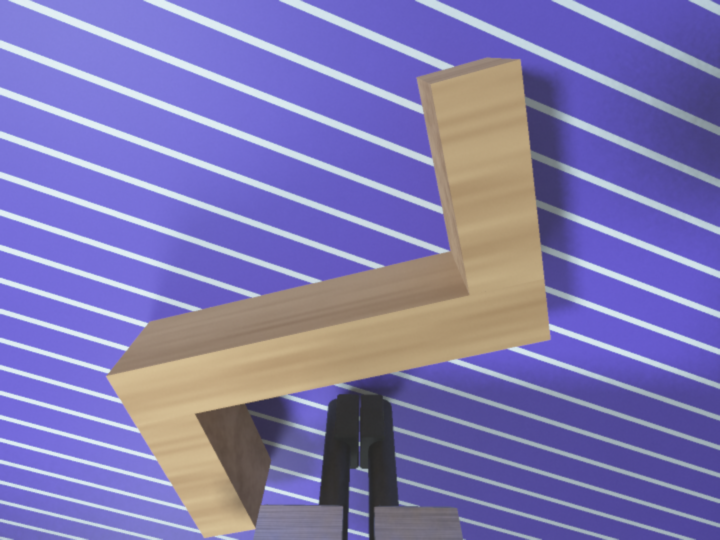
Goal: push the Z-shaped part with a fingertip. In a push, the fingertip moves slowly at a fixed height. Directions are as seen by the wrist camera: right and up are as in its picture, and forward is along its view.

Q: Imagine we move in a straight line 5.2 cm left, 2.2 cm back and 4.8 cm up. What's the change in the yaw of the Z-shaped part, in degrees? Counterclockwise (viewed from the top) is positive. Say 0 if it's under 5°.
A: -35

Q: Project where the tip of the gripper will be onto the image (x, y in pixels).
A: (138, 231)

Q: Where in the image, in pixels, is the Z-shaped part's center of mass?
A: (326, 329)

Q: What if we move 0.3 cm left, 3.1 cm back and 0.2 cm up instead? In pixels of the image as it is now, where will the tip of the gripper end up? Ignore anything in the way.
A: (345, 446)

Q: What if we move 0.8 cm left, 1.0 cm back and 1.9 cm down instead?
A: (327, 495)
